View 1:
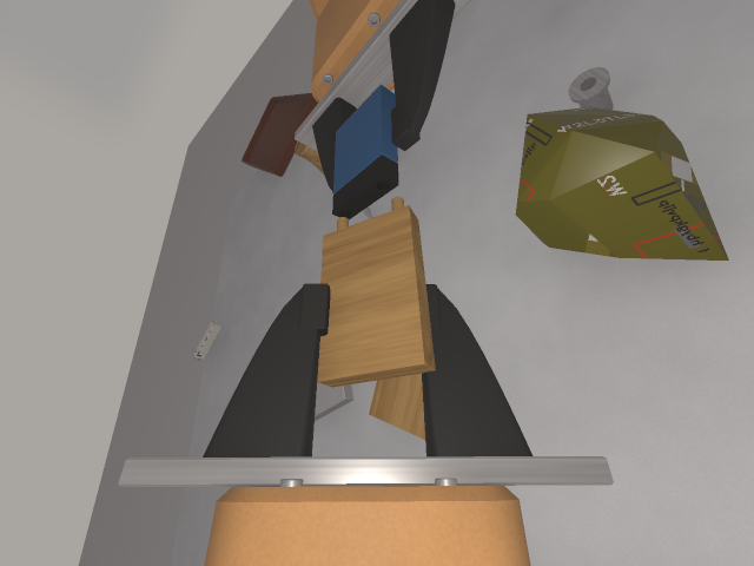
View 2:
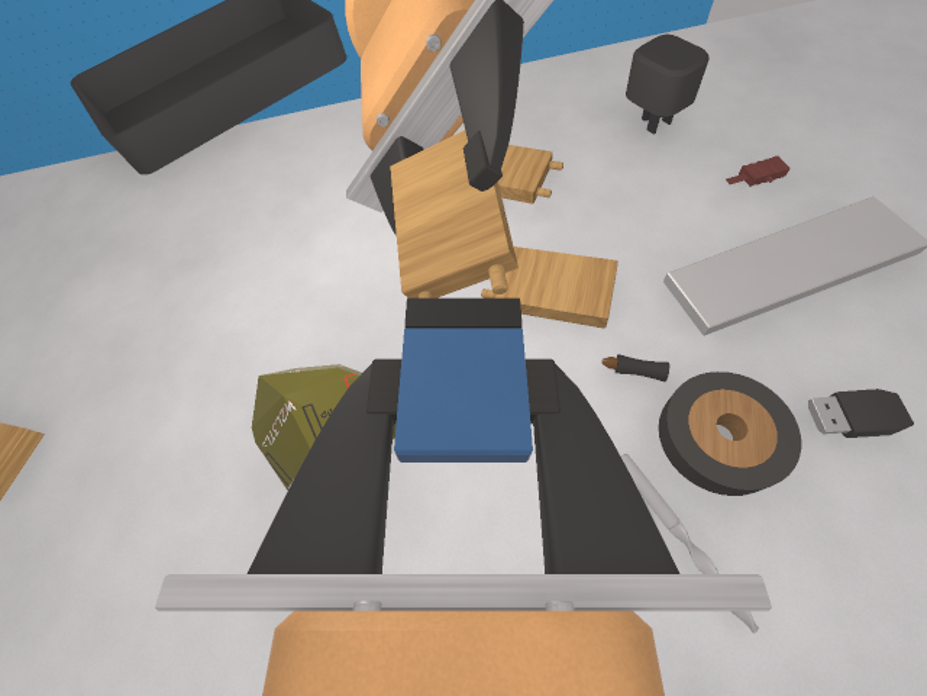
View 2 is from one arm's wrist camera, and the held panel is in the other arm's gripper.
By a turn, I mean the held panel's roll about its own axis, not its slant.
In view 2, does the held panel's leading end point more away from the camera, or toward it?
Toward
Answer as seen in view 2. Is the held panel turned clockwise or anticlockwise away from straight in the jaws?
Clockwise
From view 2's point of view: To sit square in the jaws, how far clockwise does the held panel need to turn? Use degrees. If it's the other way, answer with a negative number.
-27.8
